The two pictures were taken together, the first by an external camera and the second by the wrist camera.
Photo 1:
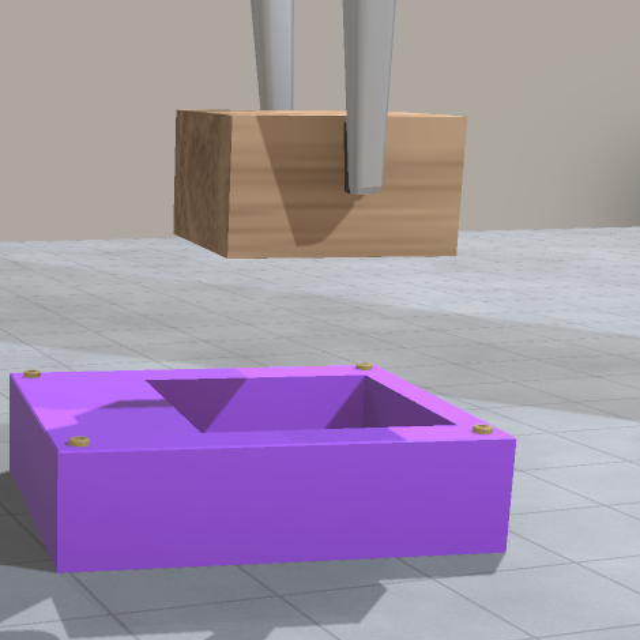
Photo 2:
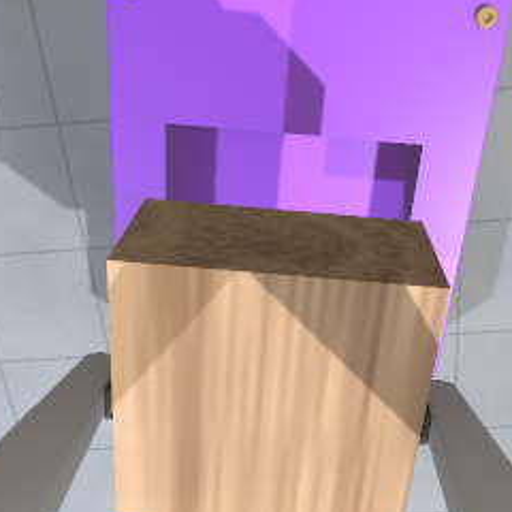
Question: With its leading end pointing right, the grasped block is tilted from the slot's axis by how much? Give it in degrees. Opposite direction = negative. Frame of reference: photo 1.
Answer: 0.1
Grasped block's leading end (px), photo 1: (306,244)
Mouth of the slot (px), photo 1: (291,401)
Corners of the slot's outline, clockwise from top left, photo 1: (145,380), (365,374), (457,425), (200,432)
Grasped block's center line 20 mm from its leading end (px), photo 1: (310,157)
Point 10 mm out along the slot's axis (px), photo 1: (292,360)
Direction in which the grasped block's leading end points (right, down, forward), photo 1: [-0.01, 0.96, 0.28]
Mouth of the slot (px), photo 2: (284,253)
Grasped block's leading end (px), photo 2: (274,331)
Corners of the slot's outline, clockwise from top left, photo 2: (165,123), (423,144), (385,364), (164,347)
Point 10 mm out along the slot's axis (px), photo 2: (283,269)
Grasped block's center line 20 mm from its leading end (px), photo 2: (269,383)
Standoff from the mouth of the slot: 38.1 mm
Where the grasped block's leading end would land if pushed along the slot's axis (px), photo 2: (278,258)
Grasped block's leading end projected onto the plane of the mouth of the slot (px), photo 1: (298,402)
